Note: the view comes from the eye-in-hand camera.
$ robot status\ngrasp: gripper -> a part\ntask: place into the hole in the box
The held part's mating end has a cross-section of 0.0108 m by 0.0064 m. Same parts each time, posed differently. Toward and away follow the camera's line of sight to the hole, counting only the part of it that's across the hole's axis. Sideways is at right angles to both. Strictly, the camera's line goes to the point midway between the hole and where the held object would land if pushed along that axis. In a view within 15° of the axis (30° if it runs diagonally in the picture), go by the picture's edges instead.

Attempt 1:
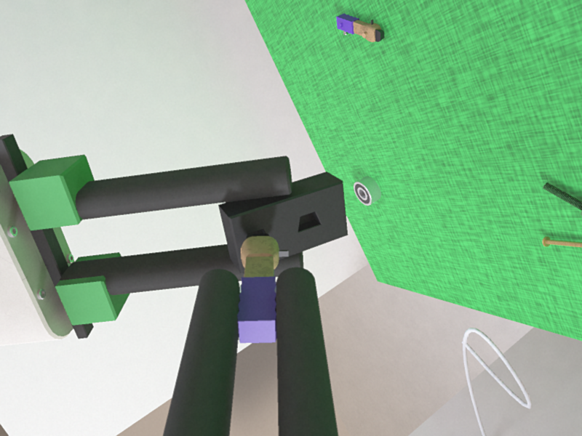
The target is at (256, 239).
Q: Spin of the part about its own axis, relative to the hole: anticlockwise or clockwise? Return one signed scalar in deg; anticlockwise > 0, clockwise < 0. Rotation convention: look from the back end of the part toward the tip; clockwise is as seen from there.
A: -8

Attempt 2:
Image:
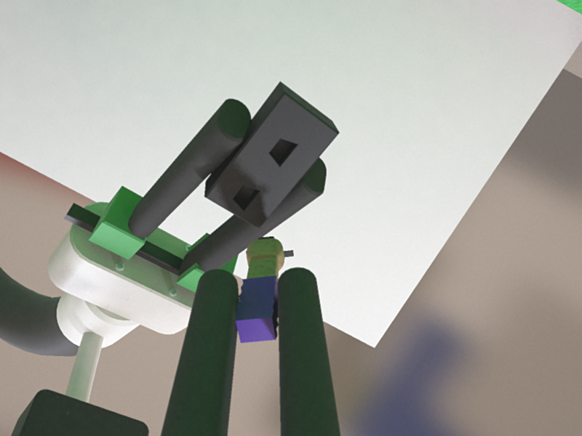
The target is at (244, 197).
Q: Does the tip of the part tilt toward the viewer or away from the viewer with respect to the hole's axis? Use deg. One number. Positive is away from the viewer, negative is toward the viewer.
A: 6
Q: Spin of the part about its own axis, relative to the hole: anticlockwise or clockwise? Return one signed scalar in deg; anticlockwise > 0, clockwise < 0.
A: -45

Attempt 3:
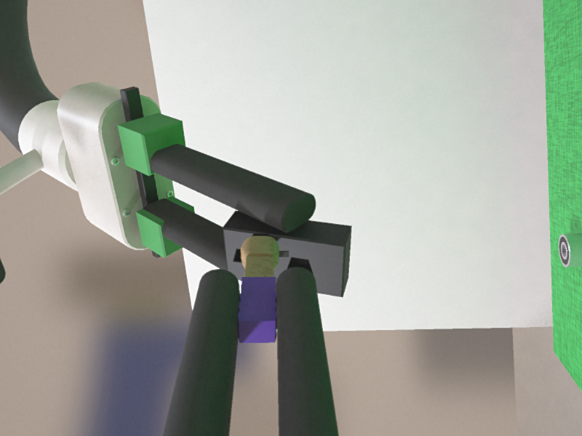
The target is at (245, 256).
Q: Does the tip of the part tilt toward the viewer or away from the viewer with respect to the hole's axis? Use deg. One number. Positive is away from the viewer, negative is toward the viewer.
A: 12
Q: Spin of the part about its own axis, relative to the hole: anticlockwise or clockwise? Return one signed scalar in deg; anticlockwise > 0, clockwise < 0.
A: -2

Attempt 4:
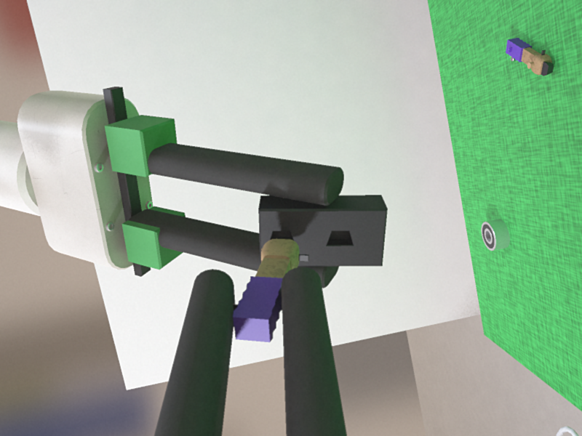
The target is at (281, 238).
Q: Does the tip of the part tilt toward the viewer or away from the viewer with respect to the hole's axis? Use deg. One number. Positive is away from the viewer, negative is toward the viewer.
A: 0
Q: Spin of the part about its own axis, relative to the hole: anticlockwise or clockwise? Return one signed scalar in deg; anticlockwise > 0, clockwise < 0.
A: 2

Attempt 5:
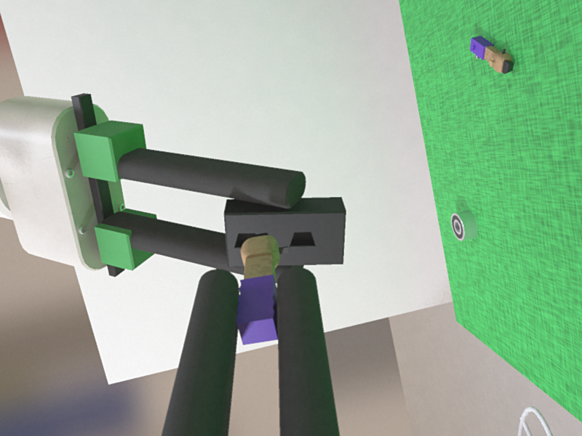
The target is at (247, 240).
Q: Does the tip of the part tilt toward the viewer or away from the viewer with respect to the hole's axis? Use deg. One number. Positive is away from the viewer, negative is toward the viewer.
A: 0
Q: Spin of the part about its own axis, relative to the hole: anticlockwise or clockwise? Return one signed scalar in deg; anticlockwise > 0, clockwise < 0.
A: 9

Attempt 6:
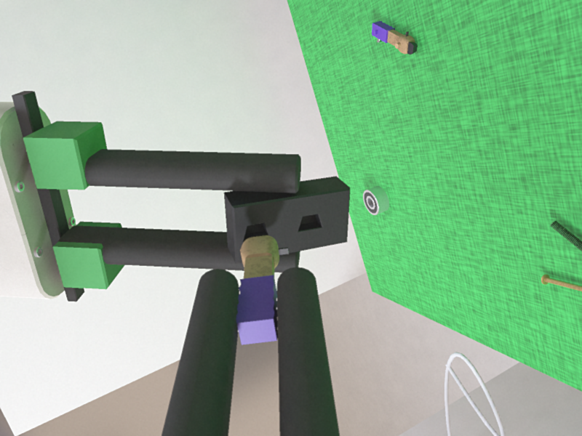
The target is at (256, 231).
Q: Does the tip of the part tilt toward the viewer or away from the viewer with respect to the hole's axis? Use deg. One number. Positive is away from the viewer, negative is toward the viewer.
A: 8
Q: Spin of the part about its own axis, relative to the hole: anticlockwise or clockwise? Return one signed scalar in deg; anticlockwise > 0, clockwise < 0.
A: 7
